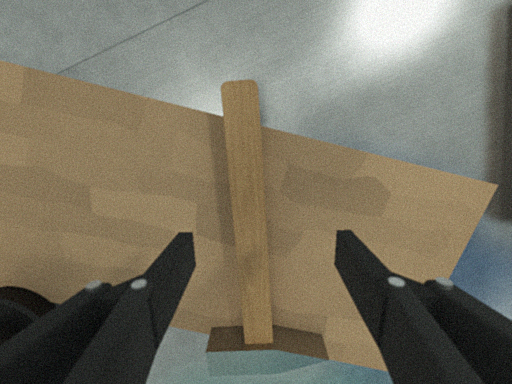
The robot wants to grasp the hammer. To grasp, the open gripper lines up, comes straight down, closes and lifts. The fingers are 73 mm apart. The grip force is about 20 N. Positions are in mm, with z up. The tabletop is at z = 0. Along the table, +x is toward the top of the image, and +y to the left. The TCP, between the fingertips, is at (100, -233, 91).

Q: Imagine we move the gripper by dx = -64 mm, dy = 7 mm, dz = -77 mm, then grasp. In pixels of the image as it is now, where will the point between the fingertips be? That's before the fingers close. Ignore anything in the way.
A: (254, 269)

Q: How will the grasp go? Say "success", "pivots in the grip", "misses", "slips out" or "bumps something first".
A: pivots in the grip

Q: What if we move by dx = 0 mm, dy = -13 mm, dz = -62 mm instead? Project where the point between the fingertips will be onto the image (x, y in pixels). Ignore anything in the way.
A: (280, 208)

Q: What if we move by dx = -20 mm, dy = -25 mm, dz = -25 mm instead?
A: (302, 258)

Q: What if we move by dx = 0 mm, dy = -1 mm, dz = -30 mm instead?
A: (265, 225)

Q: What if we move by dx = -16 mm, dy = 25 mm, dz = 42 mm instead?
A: (199, 343)

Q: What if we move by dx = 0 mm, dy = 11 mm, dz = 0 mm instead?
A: (243, 248)

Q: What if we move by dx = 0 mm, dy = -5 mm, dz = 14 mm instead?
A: (276, 263)

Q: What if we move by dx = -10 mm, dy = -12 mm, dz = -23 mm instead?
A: (283, 244)

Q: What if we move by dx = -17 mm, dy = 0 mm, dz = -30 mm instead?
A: (263, 249)
